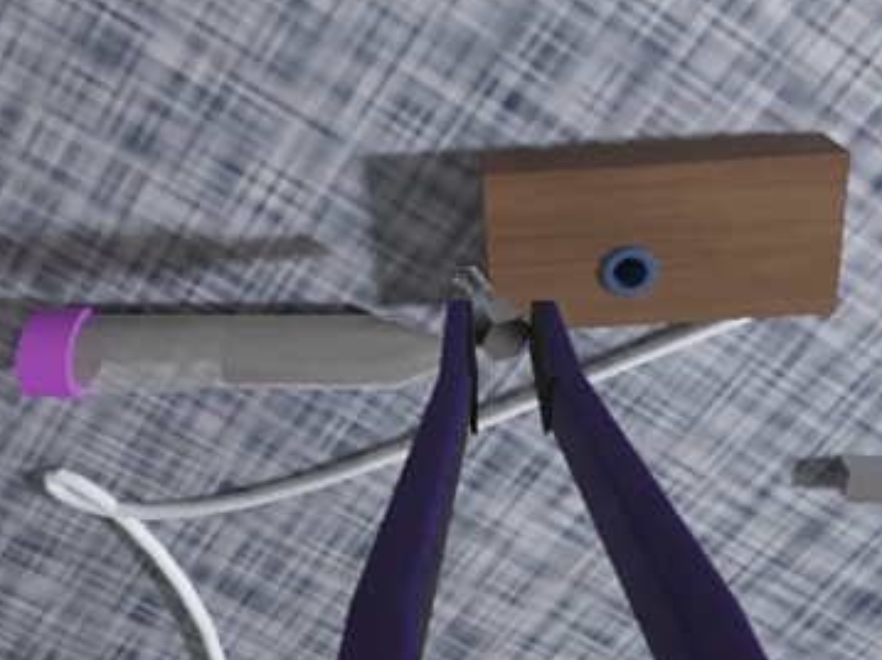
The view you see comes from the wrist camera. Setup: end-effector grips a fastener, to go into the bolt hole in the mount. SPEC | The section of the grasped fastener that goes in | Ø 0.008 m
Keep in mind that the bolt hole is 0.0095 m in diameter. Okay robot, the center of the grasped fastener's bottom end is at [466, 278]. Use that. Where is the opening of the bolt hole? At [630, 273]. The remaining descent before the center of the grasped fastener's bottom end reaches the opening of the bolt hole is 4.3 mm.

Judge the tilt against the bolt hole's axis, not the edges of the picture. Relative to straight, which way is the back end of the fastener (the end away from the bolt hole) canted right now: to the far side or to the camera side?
Far side
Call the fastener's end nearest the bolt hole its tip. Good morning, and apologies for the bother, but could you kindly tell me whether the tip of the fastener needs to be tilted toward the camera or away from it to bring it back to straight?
Away
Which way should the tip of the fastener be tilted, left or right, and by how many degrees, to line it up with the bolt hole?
Right, 16.2 degrees
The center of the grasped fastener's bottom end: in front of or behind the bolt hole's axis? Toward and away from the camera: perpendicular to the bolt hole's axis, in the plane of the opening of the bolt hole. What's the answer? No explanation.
In front
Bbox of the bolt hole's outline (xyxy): [612, 257, 647, 288]
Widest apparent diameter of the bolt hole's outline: 35 px
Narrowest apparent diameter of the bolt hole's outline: 30 px
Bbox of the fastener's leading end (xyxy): [453, 266, 480, 290]
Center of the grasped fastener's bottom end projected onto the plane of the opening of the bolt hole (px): [466, 270]
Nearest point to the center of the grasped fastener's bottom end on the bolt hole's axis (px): [633, 281]
